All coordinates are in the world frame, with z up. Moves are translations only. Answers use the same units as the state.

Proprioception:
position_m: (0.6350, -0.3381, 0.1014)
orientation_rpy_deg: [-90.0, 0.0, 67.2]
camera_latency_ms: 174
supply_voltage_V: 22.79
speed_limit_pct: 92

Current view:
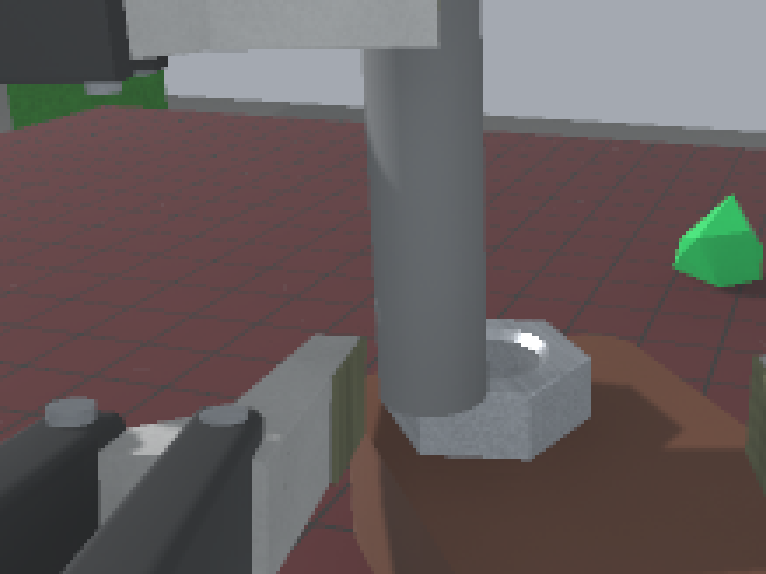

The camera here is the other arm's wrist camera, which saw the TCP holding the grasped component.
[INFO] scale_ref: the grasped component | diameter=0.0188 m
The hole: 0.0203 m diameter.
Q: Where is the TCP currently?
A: (0.6350, -0.3381, 0.1014)
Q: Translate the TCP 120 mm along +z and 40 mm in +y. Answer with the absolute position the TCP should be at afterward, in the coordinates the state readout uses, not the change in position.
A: (0.6350, -0.2981, 0.2214)
